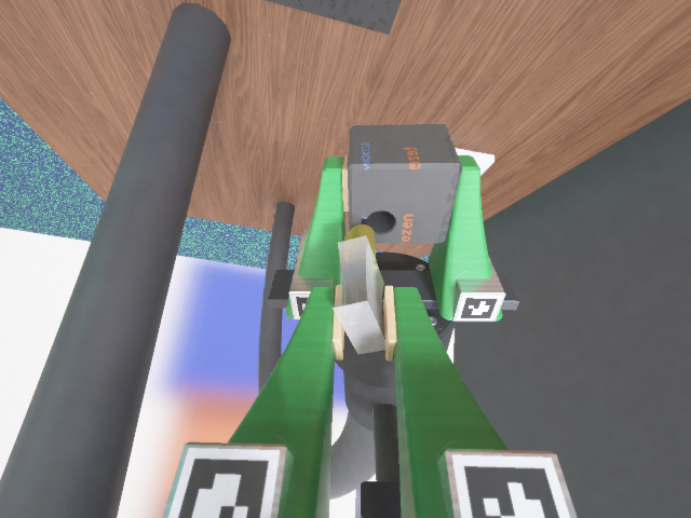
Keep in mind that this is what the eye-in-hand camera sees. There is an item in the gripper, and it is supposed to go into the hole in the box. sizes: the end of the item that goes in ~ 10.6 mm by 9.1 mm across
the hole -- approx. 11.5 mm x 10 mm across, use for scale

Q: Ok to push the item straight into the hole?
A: No. Tilt the item's rear end 5° away from the camera, pivoting on its tip. Turn it 18° clockwise, as seen from its rear end. Move the item 6.9 mm right and 2.8 mm towards the camera. Then guide it straight in.
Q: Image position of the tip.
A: x=361, y=234
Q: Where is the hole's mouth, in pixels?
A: x=380, y=223
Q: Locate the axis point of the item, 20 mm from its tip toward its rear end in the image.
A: x=362, y=272
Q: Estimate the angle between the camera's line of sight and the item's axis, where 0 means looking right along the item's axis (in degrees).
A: 37
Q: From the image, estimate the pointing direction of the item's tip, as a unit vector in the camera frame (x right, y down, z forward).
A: [0.03, -0.65, 0.76]
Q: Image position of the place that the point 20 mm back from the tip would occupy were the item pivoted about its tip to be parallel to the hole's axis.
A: x=361, y=276
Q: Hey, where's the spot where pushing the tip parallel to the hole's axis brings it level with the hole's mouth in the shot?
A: x=361, y=229
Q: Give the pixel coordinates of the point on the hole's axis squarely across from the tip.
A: x=381, y=227
